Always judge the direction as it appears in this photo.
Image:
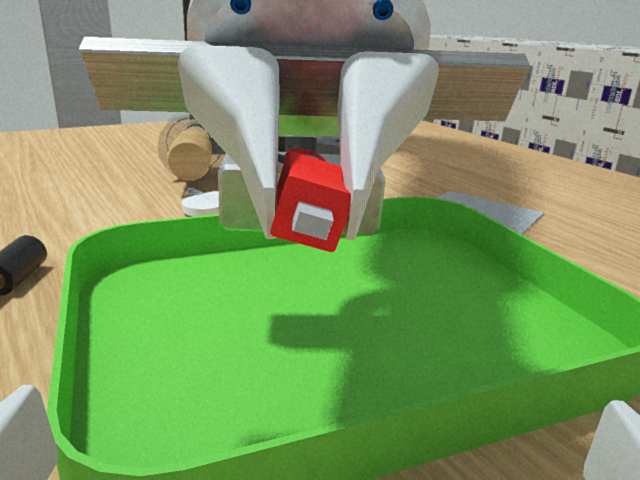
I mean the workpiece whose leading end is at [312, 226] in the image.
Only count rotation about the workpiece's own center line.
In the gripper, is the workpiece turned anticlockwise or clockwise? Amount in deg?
clockwise, 16 degrees

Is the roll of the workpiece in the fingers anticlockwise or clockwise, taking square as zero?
clockwise
